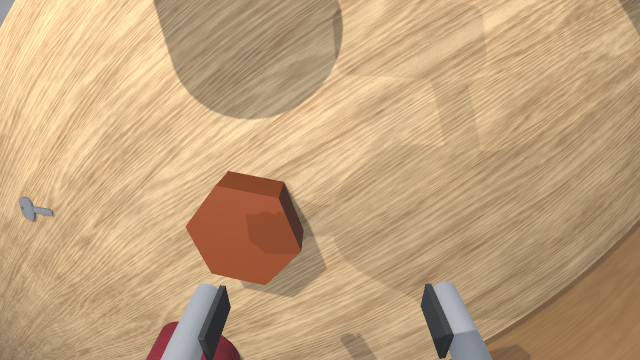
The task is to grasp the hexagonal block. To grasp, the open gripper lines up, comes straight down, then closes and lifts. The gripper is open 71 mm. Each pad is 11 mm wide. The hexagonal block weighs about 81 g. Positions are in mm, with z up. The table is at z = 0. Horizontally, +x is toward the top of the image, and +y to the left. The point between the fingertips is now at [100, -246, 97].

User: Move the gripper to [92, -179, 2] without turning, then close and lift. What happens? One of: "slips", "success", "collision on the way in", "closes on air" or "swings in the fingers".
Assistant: collision on the way in

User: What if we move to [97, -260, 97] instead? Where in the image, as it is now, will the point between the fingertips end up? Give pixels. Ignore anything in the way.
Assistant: [361, 305]

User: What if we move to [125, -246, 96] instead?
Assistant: [326, 239]

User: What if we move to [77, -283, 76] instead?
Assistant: [403, 303]

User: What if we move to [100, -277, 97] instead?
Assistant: [410, 296]
